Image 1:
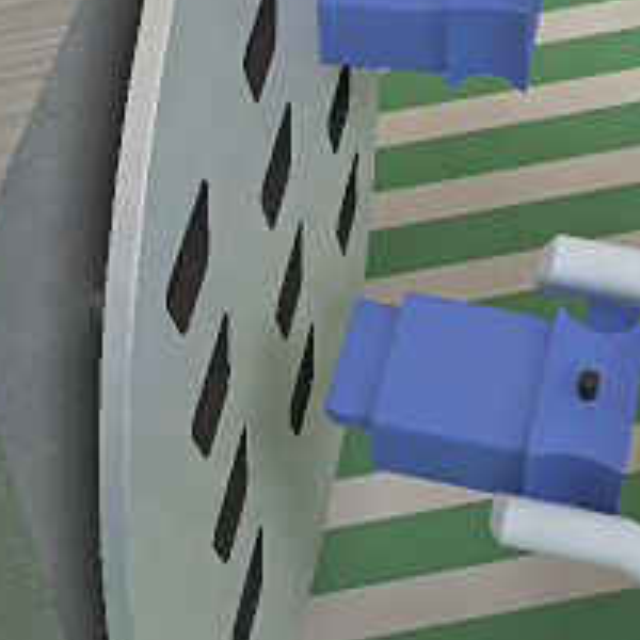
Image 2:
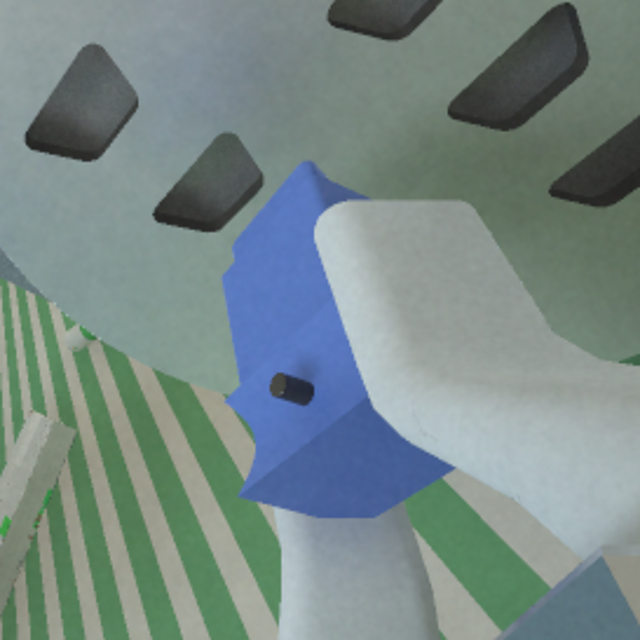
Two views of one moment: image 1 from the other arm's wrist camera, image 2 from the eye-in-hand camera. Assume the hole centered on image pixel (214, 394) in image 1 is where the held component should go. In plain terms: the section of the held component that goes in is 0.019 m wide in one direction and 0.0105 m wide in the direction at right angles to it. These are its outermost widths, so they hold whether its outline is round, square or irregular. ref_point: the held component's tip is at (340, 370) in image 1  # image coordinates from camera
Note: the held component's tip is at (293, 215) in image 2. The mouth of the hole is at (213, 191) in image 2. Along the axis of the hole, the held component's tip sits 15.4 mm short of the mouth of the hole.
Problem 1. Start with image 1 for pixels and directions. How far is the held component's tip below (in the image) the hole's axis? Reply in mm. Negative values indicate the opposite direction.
-5.3

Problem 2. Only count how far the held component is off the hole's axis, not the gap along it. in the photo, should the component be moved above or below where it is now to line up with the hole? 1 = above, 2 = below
2

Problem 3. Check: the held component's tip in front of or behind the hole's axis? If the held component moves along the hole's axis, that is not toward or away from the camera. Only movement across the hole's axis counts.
Behind

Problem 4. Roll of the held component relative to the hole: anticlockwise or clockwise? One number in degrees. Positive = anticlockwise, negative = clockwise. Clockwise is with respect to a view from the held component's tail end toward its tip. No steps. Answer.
+7

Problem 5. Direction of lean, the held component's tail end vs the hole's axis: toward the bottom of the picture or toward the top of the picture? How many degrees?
Down, 5°

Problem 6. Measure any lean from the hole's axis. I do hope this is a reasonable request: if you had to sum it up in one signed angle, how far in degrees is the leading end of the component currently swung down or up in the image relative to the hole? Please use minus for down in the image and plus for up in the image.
+5°

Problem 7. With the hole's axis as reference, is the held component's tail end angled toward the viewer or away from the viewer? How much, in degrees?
Away, 1°
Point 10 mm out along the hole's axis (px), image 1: (285, 402)
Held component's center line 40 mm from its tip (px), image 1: (627, 426)
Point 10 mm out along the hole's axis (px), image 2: (219, 225)
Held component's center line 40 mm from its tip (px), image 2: (370, 459)
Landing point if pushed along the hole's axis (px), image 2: (275, 162)
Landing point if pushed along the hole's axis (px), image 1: (234, 358)

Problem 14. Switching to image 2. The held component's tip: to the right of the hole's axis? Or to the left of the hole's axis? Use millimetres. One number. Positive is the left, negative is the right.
-11.1

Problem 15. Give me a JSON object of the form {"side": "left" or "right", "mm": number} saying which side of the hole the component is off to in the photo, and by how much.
{"side": "right", "mm": 11.1}

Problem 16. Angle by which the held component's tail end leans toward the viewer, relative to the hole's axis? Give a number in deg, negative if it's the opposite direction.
-5

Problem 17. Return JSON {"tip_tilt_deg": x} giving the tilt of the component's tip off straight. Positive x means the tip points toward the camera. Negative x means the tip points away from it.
{"tip_tilt_deg": 5}

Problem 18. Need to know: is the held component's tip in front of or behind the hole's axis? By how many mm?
In front, 2.4 mm

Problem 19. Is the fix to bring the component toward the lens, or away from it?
Away from the lens, 2.4 mm.
